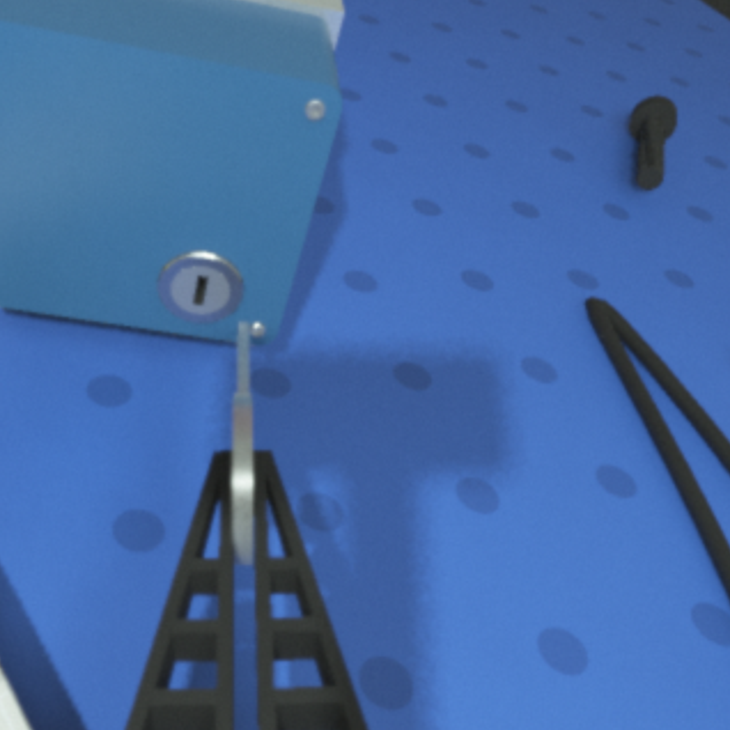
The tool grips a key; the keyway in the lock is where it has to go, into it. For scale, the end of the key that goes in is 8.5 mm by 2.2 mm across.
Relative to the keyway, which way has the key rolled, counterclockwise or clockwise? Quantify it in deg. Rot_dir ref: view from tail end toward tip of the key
Counterclockwise, 11°

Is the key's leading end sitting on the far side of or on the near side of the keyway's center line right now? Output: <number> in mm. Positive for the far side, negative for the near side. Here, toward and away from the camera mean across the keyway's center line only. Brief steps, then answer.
Tip at (243, 329), keyway at (200, 290)
Gap along the axis ≈ 24.1 mm
Pushed straight in, it lands at (244, 264)
Its miss has a component of 28.7 px to the near side
Scale that way ≈ 3.38 px/mm
Offset = 28.7 / 3.38 = 8.5 mm
So: -8.5

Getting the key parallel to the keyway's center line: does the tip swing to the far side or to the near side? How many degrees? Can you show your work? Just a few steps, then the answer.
If it were straight, the key would be seen about 40° from end-on
It's seen about 38° from end-on
Its tail end leans 40 - 38 = 2° to the near side, so its tip points to the far side
So: Near side, 2°

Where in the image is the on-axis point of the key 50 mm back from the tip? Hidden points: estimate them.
(243, 506)

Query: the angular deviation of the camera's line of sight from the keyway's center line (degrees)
37°

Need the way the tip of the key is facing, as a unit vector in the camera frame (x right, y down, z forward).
[0.00, -0.69, 0.73]

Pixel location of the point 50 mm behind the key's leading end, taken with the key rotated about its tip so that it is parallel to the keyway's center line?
(242, 513)

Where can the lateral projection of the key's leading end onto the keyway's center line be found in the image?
(196, 356)
